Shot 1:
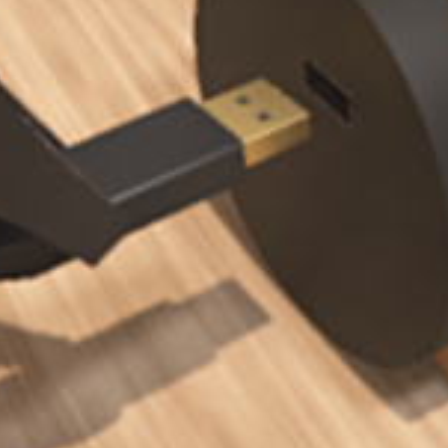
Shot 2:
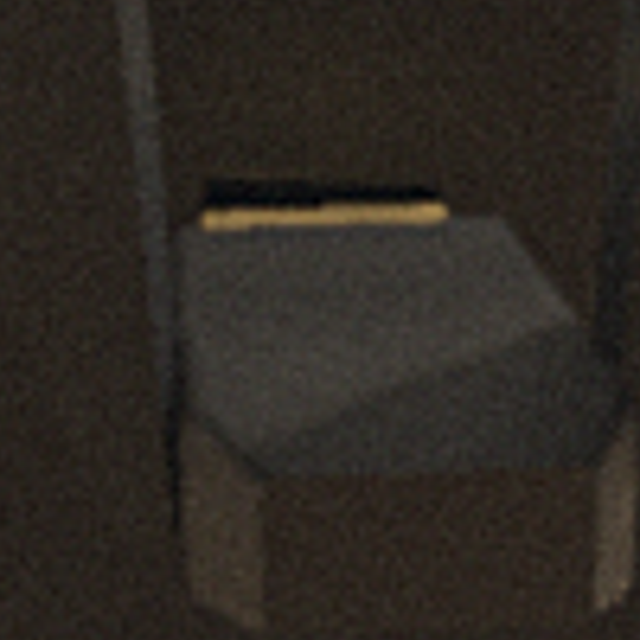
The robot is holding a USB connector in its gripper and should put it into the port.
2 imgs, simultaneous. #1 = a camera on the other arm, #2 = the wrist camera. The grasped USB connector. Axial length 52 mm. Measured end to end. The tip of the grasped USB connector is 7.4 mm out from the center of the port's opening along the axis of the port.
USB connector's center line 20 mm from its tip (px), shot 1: (170, 158)
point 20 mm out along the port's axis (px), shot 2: (328, 304)
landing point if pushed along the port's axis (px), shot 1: (327, 91)
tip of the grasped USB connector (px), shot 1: (286, 107)
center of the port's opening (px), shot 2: (321, 232)
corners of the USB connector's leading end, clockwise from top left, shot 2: (201, 212), (443, 204), (443, 299), (205, 307)
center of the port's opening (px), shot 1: (327, 91)
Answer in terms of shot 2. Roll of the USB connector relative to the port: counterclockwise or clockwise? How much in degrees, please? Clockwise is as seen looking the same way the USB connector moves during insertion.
4.0° counterclockwise
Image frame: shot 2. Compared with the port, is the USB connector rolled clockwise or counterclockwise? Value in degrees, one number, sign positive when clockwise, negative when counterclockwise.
-4.0
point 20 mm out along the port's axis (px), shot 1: (211, 136)
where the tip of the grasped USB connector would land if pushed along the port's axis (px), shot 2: (321, 232)
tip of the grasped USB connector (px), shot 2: (324, 256)
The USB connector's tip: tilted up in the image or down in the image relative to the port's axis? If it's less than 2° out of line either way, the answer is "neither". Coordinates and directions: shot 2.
neither
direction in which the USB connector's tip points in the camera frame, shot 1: [0.80, -0.38, 0.46]
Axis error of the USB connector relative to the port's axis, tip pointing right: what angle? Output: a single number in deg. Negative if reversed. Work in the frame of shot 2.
-2.8
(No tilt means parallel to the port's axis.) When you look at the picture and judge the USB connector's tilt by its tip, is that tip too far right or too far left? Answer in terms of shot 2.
The tip is too far left.
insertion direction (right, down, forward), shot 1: [0.83, -0.34, 0.43]
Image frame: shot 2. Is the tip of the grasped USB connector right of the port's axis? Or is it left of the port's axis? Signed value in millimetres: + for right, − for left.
0.0
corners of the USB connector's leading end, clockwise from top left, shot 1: (262, 77), (309, 113), (310, 138), (263, 102)
